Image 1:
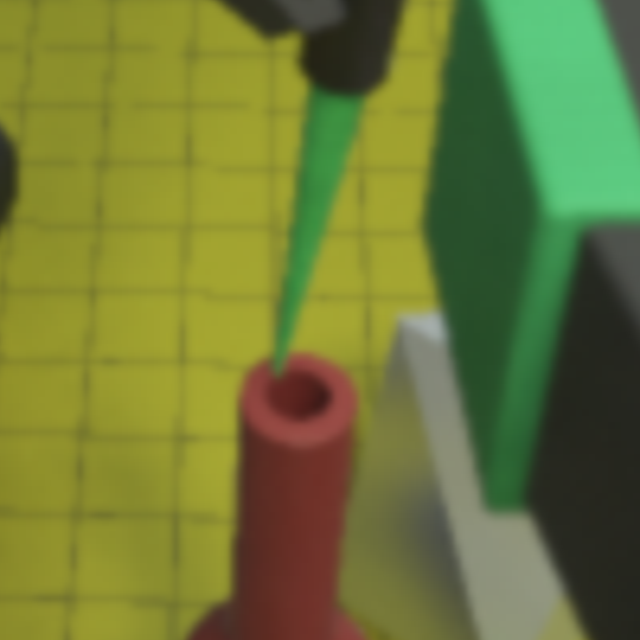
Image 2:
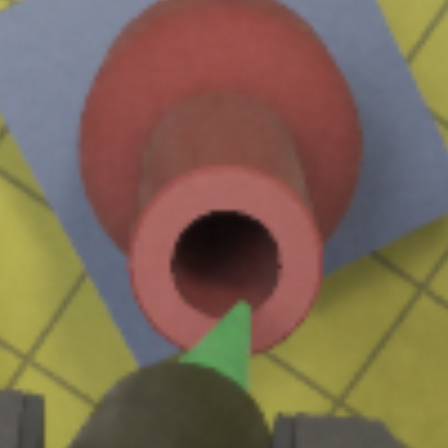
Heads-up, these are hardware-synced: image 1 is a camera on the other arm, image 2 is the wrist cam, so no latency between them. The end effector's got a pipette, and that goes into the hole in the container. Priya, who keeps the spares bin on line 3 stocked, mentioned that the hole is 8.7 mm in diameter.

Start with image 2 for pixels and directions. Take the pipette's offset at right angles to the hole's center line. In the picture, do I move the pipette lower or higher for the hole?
Move it higher in the picture.

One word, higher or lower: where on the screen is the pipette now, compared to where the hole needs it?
lower

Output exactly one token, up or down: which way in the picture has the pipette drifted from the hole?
down

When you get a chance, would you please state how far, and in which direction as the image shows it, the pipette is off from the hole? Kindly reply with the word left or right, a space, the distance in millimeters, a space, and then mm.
right 1 mm

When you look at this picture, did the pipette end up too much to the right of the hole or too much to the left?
right

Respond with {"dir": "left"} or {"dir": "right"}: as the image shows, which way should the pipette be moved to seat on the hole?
{"dir": "left"}

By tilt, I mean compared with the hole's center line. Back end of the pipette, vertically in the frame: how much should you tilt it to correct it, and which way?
3°, down

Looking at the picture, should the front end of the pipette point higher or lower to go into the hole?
higher

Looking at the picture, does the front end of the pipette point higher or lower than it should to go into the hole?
lower

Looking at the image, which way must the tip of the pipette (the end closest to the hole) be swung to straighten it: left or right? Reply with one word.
left

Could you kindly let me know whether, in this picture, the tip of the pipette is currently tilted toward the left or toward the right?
The tip is tilted toward the right.
